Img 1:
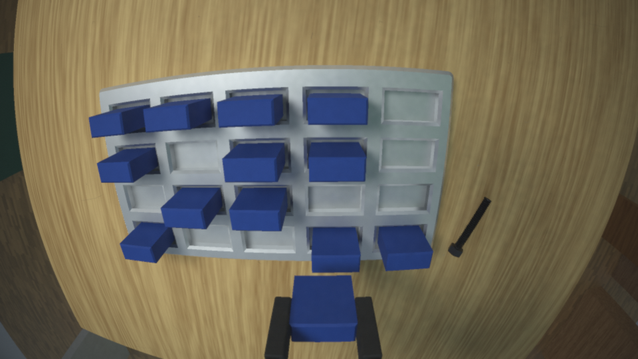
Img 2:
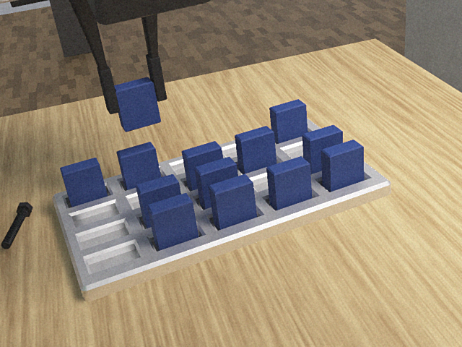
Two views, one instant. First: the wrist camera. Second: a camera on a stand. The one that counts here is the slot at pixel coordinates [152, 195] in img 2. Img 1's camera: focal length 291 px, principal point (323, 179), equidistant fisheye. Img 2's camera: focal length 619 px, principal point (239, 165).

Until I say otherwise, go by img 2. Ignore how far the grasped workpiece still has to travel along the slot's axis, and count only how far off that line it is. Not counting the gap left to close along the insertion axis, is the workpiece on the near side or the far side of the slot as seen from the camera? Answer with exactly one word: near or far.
far
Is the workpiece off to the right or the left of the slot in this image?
The right
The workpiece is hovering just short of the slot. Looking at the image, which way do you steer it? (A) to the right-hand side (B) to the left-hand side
B
